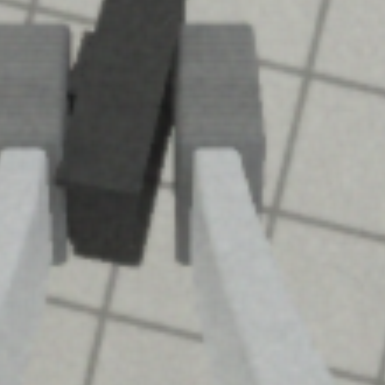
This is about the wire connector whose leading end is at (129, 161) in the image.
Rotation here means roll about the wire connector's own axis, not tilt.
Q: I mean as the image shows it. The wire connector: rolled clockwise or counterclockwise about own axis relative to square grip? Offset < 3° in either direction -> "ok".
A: Clockwise
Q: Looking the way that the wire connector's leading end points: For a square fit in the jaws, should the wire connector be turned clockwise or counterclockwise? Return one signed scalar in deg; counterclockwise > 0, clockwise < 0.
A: 11.8
